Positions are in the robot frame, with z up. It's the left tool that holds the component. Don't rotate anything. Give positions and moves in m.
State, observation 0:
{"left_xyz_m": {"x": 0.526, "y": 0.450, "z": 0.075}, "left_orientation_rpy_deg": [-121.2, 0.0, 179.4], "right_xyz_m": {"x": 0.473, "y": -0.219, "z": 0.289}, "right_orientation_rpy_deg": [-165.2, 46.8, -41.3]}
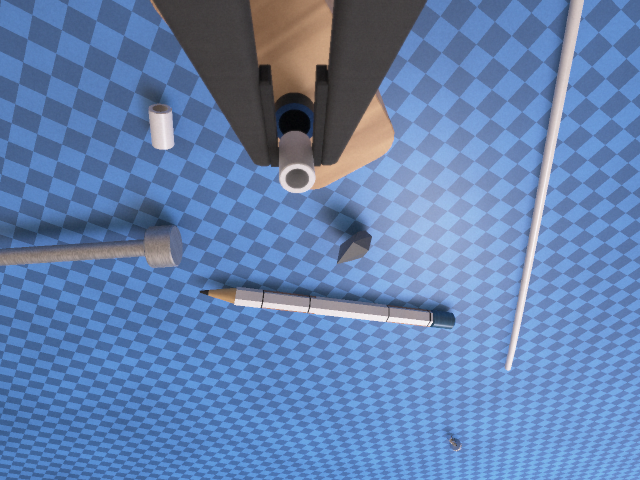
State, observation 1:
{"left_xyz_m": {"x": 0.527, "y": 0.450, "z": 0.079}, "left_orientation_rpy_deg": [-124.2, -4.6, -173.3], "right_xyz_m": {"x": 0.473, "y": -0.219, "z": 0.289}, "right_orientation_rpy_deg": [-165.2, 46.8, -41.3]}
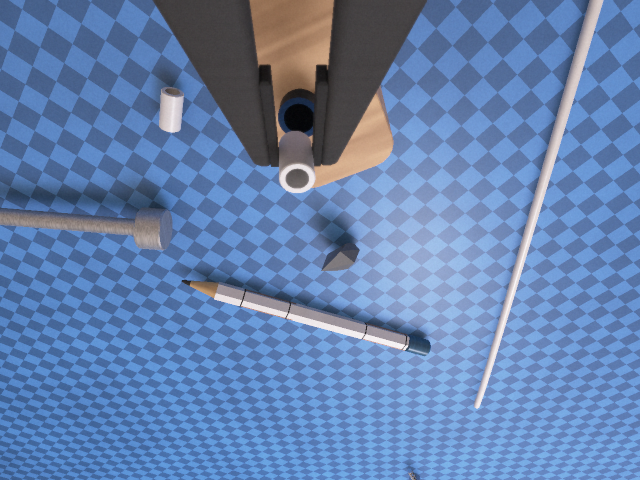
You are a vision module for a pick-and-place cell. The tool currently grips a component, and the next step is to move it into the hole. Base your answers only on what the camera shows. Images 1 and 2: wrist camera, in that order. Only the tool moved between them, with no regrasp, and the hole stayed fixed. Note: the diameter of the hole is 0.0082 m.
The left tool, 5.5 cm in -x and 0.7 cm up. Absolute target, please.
{"x": 0.472, "y": 0.450, "z": 0.086}
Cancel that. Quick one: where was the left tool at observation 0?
{"x": 0.526, "y": 0.450, "z": 0.075}
